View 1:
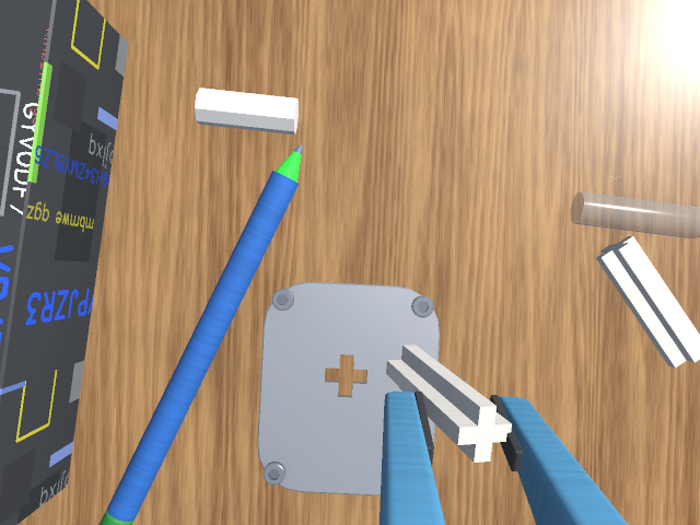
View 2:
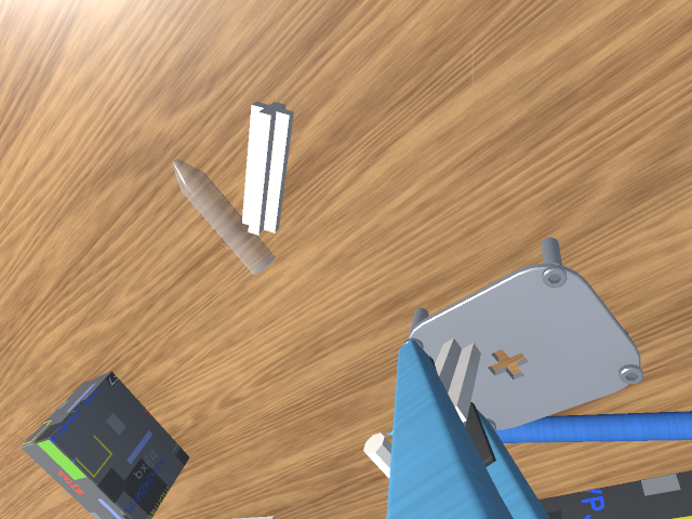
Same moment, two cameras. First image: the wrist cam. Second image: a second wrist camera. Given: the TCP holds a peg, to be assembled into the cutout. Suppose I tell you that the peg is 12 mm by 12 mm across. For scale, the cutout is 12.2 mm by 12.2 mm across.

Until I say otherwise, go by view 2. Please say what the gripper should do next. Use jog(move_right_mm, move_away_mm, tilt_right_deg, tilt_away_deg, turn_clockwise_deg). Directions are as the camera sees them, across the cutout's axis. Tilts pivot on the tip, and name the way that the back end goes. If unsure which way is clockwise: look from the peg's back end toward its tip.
jog(14.1, 9.8, 3, 19, 0)
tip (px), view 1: [407, 366]
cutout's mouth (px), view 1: [346, 375]
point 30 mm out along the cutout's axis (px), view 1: [346, 400]
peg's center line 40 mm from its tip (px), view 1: [483, 432]
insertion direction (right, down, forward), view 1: [0.00, 0.01, 1.00]
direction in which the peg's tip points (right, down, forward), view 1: [-0.29, -0.16, 0.94]
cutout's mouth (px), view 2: [507, 364]
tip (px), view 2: [460, 357]
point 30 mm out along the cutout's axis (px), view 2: [507, 440]
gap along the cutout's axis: 10 mm
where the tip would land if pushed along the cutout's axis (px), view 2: [462, 336]
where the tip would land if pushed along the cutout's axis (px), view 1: [403, 360]
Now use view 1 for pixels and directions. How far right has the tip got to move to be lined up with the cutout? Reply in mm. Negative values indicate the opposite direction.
-17
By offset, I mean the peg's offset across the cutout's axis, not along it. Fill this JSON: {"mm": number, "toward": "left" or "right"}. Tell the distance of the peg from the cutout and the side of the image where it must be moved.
{"mm": 17, "toward": "left"}
